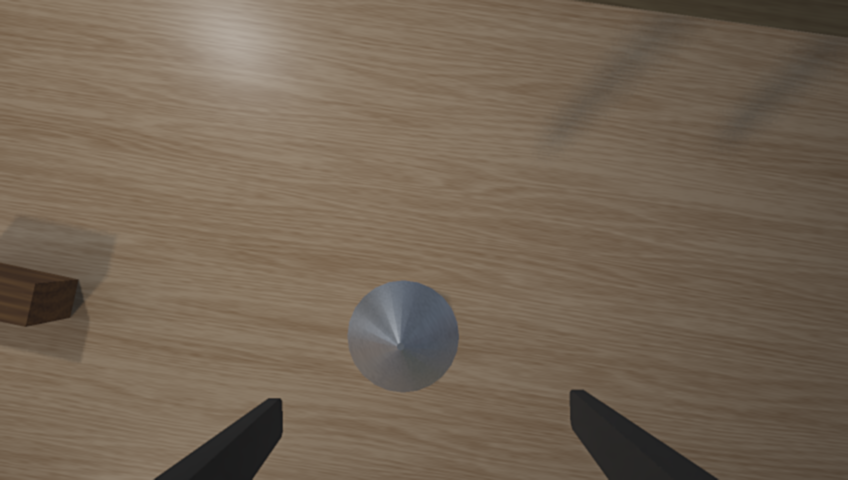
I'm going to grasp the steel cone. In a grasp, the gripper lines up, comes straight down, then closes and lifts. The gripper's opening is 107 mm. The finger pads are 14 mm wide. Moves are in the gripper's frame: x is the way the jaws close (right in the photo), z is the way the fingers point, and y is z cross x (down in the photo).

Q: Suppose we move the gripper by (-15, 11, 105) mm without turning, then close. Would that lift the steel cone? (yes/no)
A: no
